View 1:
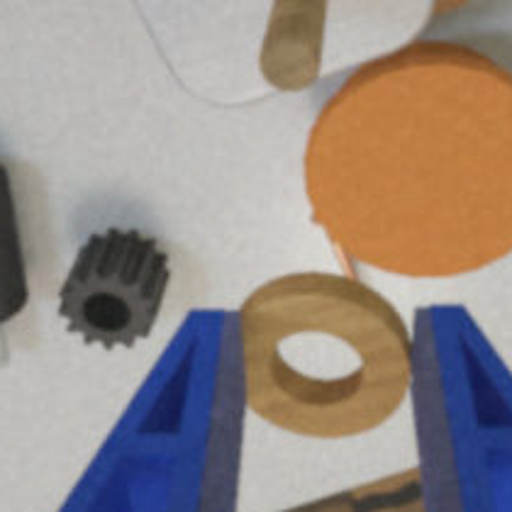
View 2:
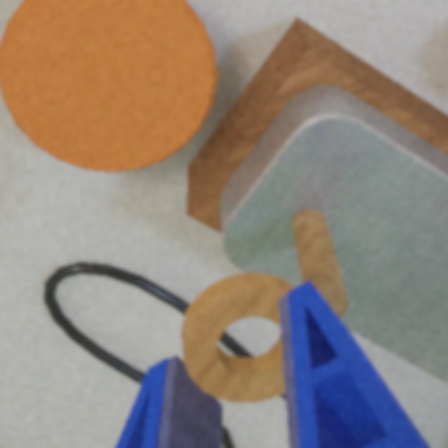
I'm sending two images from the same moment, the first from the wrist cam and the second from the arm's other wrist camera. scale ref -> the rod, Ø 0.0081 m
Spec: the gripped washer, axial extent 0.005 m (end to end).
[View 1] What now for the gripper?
Tilt the gripped washer's back end 5 degrees to the right, pivoting on its leading end. Move the gripped washer 8 mm to the left and 22 mm nearer to the camera. Then guide it straight on.
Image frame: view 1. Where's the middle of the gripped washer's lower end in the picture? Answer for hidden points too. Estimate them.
[321, 343]
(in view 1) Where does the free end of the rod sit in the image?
[289, 65]
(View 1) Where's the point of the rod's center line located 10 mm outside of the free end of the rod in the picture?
[283, 98]
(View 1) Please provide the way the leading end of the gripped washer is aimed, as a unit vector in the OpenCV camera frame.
[0.13, -0.49, 0.86]
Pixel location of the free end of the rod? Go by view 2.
[328, 307]
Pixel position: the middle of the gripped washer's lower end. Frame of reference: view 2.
[247, 329]
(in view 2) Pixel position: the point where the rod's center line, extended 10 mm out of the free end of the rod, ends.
[335, 340]
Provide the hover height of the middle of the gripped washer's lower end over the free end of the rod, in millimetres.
27
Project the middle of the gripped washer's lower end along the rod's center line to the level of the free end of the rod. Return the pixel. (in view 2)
[240, 237]
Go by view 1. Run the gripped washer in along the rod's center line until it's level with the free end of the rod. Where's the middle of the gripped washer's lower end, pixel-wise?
[330, 217]
